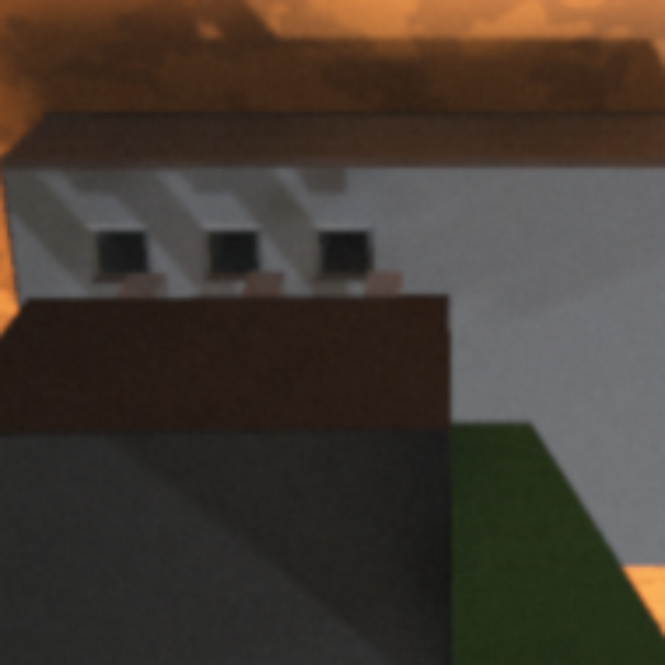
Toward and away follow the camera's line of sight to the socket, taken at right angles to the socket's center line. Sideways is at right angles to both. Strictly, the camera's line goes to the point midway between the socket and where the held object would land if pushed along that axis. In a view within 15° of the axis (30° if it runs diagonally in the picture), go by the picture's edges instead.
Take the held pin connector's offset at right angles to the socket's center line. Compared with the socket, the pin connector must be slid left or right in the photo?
Left
